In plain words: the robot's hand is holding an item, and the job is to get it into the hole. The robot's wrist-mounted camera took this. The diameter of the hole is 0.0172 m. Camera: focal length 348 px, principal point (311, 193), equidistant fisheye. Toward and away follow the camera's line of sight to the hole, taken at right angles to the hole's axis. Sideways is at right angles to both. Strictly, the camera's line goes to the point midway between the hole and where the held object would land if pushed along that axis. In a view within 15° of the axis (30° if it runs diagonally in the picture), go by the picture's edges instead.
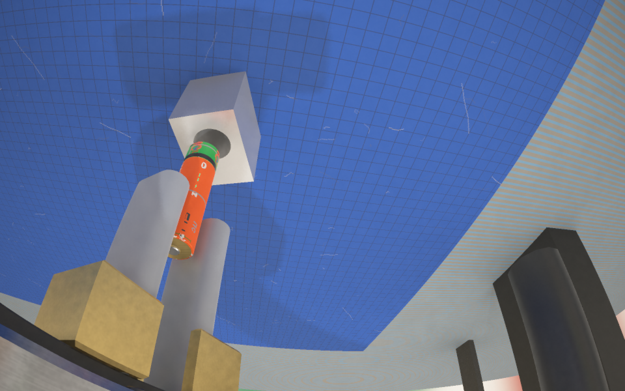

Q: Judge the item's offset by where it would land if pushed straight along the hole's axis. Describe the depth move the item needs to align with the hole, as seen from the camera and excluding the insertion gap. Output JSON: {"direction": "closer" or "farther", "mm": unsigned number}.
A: {"direction": "closer", "mm": 2}

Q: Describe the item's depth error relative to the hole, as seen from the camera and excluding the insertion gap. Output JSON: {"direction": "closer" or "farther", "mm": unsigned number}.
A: {"direction": "farther", "mm": 2}

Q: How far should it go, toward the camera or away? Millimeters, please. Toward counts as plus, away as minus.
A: +2 mm

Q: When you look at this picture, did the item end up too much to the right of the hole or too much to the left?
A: left

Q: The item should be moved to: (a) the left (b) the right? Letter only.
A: b
